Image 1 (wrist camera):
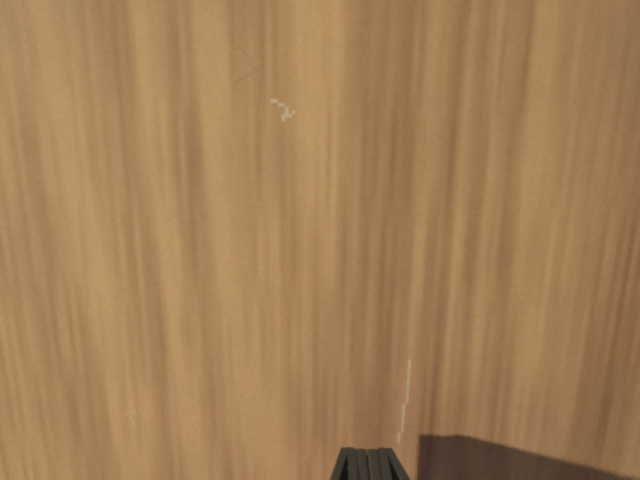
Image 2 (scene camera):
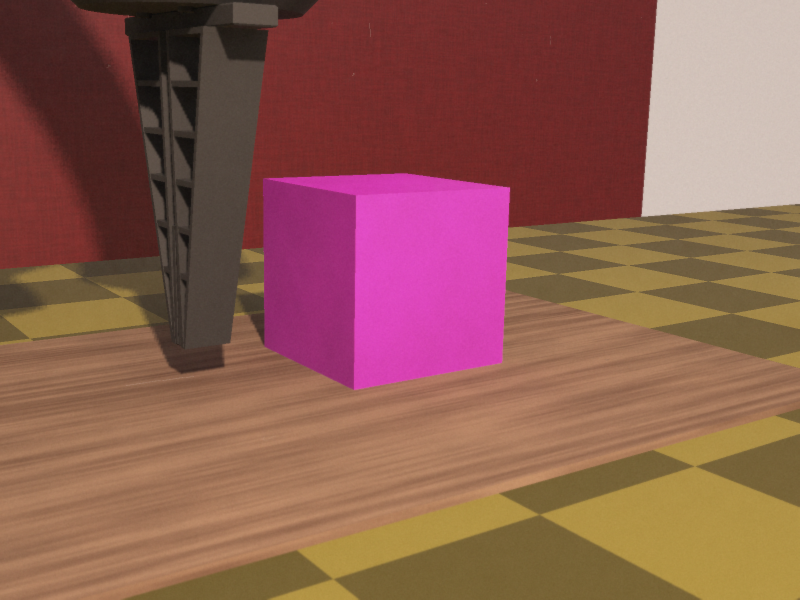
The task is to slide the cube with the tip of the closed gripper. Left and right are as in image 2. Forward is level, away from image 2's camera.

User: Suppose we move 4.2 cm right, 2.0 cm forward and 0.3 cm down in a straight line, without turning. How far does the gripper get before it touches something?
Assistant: About 3.3 cm
